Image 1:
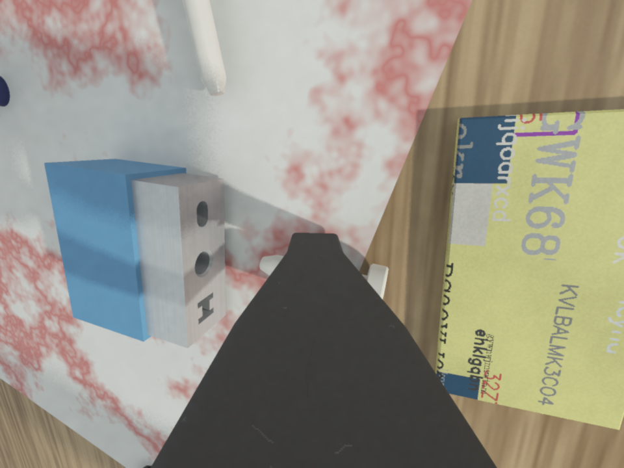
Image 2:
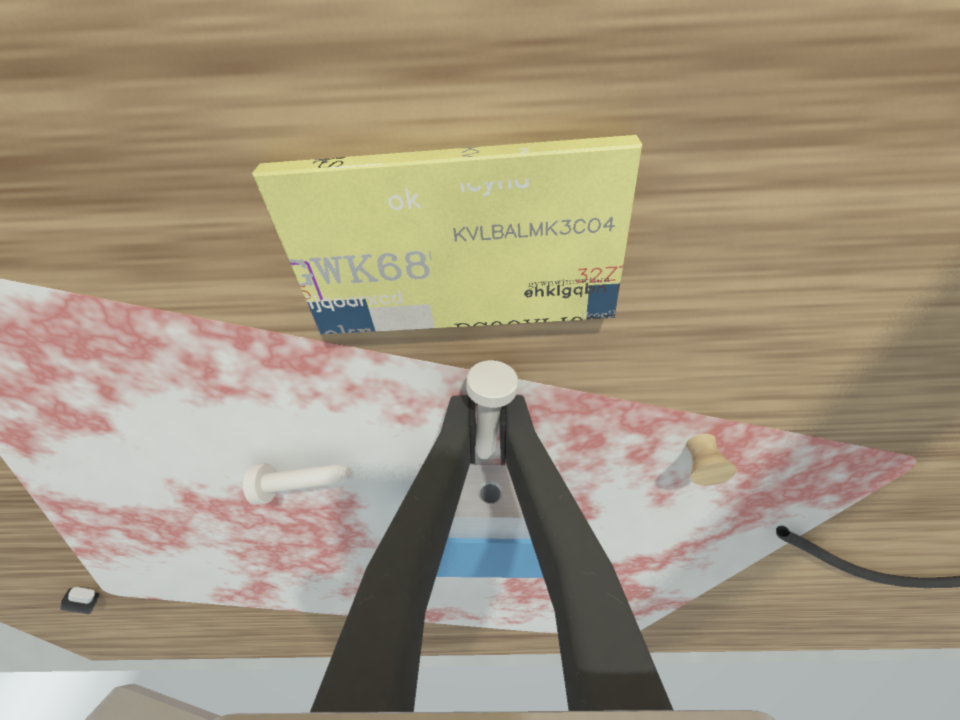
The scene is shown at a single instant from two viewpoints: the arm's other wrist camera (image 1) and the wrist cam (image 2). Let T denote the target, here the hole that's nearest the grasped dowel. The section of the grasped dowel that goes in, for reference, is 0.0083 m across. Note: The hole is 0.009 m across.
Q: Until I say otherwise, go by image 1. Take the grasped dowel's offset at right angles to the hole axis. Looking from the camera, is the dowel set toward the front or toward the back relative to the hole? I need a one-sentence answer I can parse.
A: It is set toward the back.

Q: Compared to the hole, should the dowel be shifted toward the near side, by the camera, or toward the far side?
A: Toward the near side, 1.7 mm.

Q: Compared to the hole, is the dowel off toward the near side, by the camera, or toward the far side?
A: Toward the far side, 1.7 mm.

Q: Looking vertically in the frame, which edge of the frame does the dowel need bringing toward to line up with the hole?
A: The bottom edge

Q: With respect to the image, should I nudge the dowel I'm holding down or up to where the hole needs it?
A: down

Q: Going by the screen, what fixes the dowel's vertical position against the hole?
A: Bring it lower
